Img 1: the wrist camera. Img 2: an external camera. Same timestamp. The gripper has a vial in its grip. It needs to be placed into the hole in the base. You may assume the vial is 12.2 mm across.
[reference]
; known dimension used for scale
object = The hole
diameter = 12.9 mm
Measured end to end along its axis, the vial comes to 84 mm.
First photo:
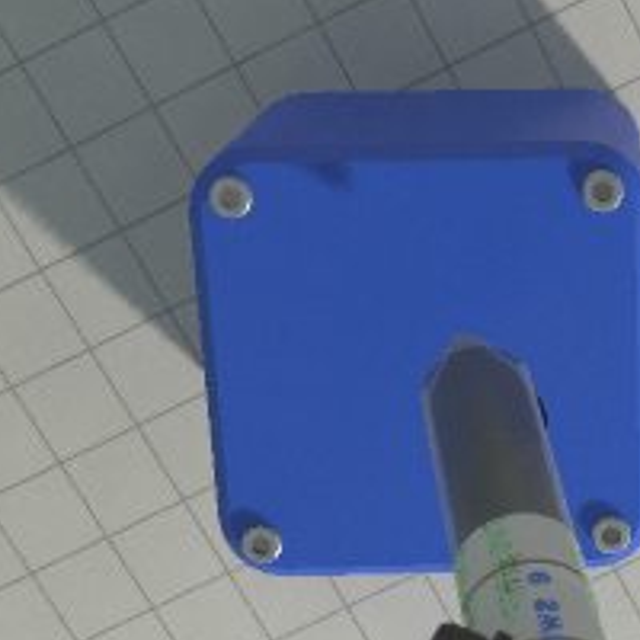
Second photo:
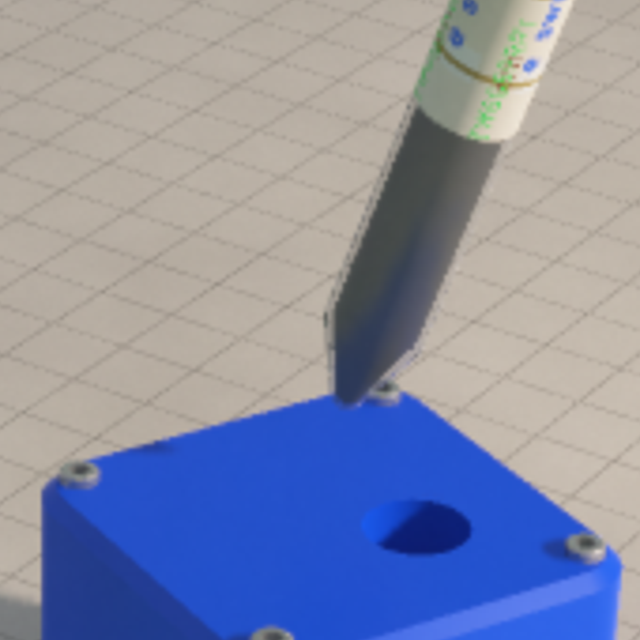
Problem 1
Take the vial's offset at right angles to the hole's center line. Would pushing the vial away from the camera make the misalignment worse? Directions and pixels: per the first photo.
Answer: No
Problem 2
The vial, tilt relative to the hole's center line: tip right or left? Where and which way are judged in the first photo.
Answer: Left
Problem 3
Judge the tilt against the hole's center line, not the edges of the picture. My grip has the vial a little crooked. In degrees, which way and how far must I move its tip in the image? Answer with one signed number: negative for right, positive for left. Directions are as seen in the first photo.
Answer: -13.0°
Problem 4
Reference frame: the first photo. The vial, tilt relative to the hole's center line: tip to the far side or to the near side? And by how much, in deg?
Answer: 12.7° to the near side
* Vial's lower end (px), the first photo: (465, 343)
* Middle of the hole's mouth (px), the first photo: (494, 424)
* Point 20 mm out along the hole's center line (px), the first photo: (485, 480)
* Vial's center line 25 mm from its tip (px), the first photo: (494, 466)
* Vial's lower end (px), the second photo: (343, 402)
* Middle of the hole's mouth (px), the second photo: (416, 527)
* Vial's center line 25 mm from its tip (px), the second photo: (414, 232)
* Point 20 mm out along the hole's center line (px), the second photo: (425, 374)
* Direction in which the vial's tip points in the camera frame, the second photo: [-0.32, 0.69, 0.64]
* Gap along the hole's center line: 10.7 mm
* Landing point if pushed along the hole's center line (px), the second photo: (339, 482)
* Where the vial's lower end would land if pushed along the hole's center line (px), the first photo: (470, 319)
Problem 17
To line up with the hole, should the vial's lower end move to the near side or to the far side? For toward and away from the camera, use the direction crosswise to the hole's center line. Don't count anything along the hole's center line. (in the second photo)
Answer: Near side
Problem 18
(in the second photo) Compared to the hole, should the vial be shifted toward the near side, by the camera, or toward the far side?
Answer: Toward the near side, 9.6 mm.
